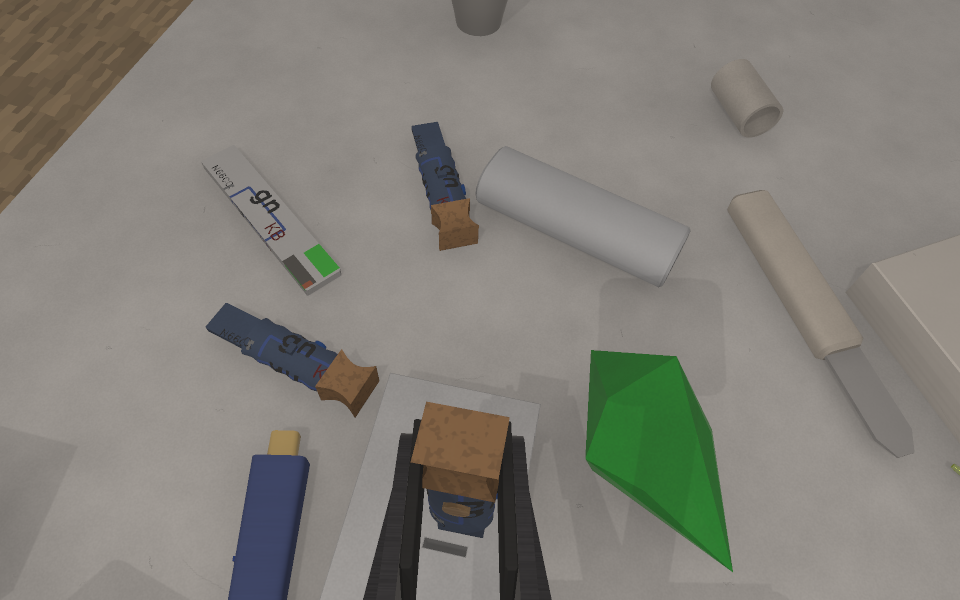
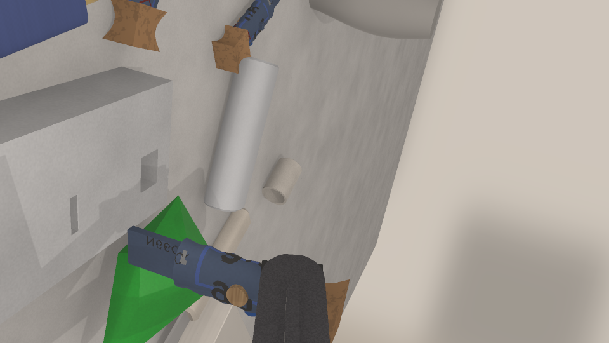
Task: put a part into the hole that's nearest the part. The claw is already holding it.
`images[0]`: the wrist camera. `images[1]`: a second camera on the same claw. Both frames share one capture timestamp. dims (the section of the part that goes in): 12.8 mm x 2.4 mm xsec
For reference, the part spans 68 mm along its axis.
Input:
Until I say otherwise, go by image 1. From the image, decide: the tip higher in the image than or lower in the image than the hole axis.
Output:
higher
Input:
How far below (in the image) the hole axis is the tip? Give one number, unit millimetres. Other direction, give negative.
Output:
-0.7
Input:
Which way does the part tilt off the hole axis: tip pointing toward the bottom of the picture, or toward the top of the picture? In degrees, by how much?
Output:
down, 1 deg
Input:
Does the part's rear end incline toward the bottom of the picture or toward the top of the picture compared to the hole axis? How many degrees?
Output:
up, 1 deg
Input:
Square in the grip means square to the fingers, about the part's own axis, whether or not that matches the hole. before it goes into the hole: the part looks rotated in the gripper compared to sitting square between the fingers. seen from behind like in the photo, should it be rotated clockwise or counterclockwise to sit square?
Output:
counterclockwise
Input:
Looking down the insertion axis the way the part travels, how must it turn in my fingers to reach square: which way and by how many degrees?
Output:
Counterclockwise, 10 degrees
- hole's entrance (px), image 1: (445, 547)
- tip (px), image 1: (461, 529)
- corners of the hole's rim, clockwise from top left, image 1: (424, 537), (467, 546), (465, 556), (422, 547)
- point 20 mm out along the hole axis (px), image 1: (444, 531)
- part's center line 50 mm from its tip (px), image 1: (461, 469)
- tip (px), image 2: (129, 244)
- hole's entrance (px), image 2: (74, 215)
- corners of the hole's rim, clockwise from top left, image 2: (70, 199), (77, 195), (78, 231), (72, 235)
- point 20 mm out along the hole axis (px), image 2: (128, 235)
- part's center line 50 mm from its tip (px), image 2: (279, 296)
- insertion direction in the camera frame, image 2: [-0.93, -0.29, 0.24]
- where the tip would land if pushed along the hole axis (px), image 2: (79, 225)
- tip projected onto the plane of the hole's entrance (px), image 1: (460, 544)
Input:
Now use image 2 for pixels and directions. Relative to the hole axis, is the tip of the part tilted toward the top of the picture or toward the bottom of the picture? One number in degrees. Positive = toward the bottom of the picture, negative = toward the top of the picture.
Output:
1
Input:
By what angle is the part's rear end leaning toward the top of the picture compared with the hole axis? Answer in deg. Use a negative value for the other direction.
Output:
1
